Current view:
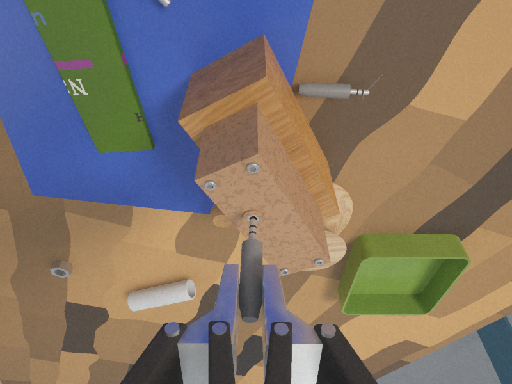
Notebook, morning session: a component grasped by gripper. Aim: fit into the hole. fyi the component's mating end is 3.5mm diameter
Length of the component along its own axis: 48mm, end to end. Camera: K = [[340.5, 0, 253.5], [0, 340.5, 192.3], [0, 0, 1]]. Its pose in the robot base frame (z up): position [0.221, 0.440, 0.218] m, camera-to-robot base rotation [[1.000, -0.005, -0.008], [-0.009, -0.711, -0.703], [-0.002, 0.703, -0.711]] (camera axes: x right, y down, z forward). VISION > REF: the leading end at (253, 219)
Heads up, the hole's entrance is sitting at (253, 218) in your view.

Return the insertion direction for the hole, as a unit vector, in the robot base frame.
[0.00, 0.00, -1.00]
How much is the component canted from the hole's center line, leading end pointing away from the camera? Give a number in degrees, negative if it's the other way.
-5
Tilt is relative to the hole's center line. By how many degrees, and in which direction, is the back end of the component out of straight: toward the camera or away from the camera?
5°, away from the camera
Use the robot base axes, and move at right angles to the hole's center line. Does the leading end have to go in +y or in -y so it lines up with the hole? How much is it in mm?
8.2 mm -y
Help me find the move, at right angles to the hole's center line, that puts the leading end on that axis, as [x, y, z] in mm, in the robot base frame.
[-0.1, -8.2, 0.0]
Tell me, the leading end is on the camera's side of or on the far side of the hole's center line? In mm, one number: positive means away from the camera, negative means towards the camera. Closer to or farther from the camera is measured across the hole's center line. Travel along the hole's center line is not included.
-8.2
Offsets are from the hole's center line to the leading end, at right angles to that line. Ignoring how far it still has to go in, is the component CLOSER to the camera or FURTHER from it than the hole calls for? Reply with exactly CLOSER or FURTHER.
CLOSER
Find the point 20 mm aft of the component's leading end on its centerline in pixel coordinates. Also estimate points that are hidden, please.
(251, 256)
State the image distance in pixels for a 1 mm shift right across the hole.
1.9
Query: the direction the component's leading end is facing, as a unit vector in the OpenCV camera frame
[0.02, -0.76, 0.65]
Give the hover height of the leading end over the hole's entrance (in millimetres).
7.8
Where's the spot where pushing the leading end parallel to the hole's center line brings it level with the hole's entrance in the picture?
(253, 208)
